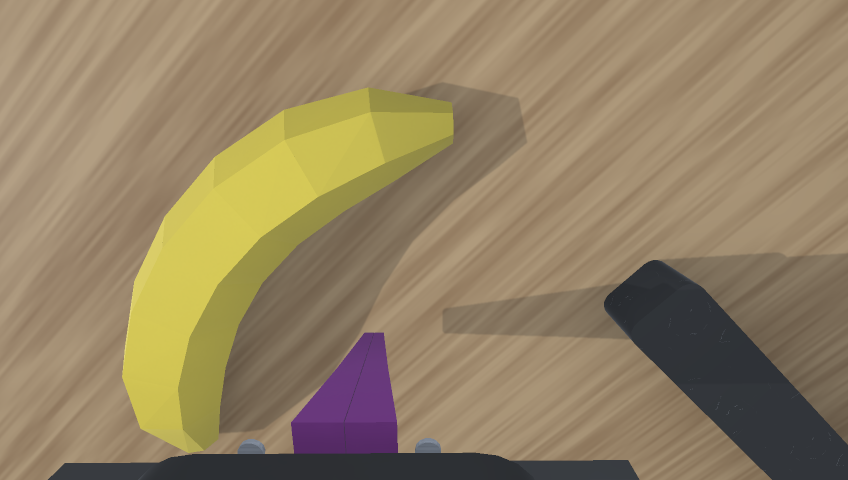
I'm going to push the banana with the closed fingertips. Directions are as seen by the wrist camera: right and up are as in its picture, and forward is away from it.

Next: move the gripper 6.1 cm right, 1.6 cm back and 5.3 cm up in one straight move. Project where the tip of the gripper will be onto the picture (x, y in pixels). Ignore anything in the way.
(575, 177)

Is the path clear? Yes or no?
Yes

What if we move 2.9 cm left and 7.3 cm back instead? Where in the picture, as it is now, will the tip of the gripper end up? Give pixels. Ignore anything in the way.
(150, 451)

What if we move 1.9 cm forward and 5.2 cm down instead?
(380, 472)

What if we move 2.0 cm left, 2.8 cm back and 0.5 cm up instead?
(289, 350)

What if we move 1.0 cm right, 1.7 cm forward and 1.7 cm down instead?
(406, 378)
